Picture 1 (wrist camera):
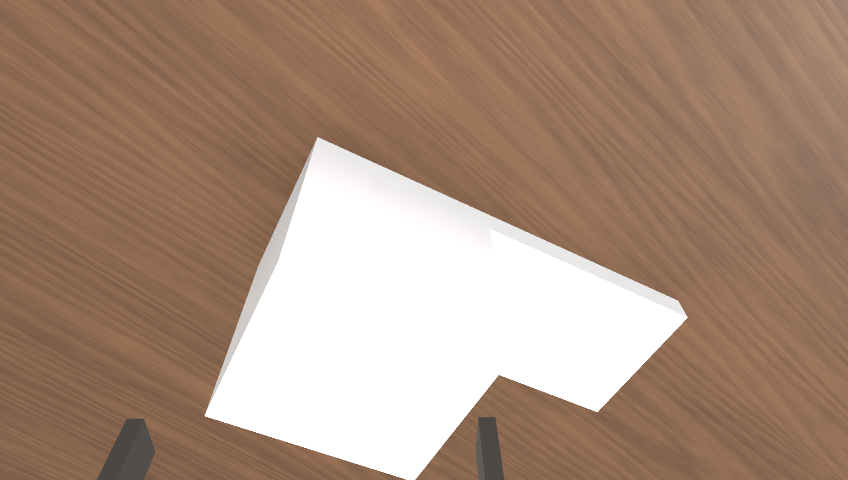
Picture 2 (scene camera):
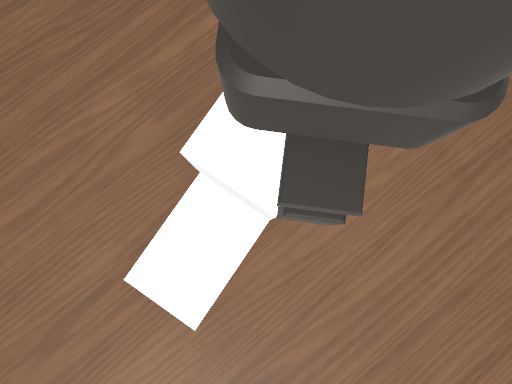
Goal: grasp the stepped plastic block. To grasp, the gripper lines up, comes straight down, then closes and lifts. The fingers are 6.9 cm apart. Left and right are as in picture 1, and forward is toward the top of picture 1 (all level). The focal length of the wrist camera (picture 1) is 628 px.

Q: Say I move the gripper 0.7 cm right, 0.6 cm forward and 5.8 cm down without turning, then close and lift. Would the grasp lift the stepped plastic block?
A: No

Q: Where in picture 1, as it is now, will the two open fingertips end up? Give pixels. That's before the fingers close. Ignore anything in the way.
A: (240, 253) and (482, 253)
